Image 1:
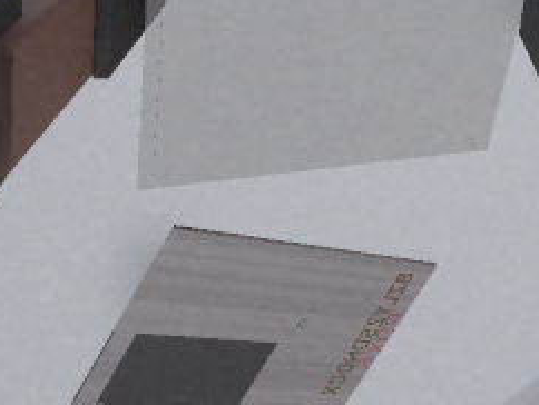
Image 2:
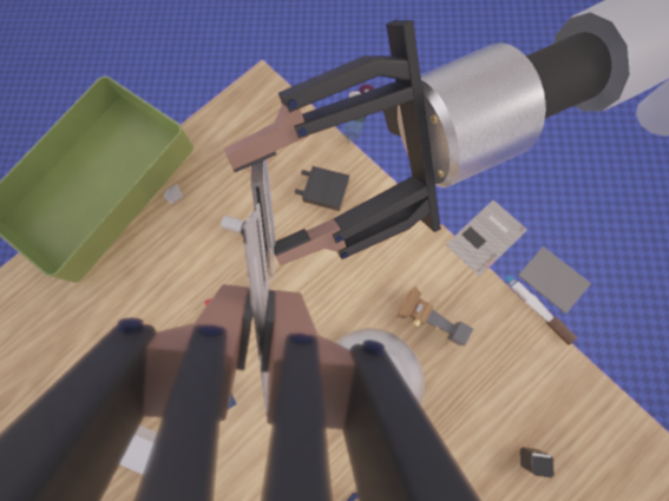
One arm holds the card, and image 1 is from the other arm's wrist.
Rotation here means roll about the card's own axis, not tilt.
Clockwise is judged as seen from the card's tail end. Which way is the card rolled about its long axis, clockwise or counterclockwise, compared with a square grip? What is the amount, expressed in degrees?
counterclockwise, 13 deg
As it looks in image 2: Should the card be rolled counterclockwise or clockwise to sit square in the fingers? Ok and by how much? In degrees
clockwise, 13 deg
